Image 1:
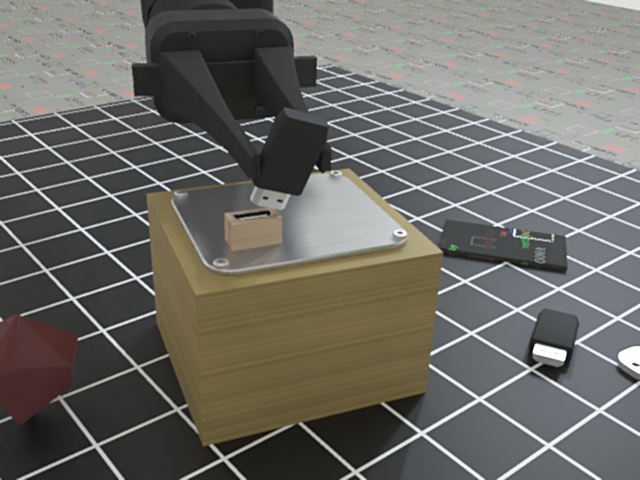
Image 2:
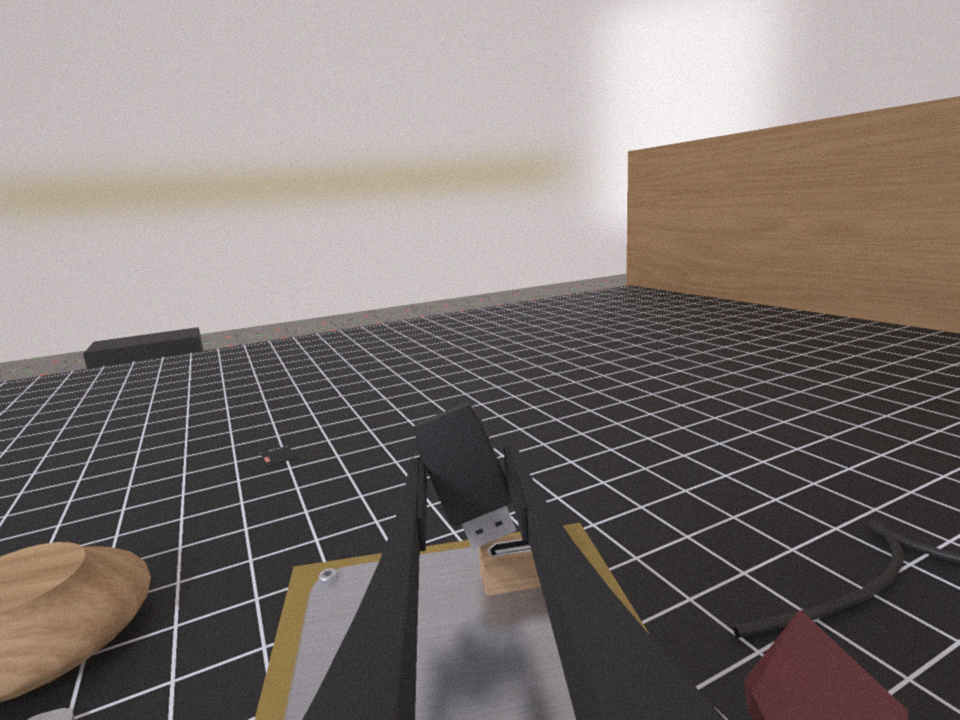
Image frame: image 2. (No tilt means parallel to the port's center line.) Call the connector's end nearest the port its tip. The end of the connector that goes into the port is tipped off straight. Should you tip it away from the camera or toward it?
away
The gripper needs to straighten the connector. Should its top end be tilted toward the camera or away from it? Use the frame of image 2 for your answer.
toward
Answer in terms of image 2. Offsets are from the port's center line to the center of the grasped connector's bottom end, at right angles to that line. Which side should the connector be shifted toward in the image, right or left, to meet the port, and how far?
Right, 6 mm
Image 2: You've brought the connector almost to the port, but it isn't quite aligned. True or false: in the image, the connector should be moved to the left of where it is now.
False
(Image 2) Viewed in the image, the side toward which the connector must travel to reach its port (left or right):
Right
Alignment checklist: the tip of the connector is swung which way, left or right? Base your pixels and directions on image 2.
right
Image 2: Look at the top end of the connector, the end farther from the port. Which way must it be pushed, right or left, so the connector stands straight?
Right
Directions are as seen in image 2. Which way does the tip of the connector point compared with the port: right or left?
Right
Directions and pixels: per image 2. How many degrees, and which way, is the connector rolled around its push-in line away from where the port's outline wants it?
5° clockwise.
